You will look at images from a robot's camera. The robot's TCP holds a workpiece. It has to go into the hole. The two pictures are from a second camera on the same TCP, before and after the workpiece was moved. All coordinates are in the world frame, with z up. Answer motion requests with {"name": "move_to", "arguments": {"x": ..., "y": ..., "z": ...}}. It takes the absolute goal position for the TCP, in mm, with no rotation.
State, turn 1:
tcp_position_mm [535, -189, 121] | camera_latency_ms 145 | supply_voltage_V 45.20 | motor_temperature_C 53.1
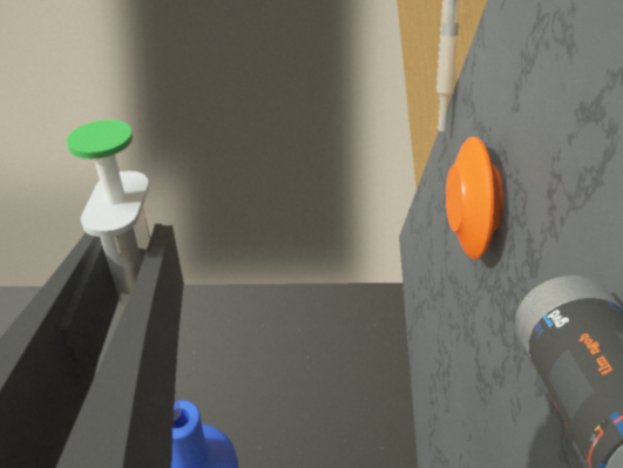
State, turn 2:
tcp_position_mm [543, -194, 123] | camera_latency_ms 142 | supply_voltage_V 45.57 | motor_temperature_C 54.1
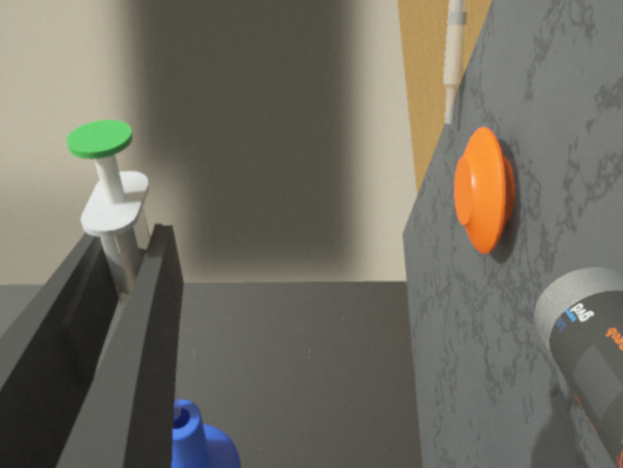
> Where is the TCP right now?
[543, -194, 123]
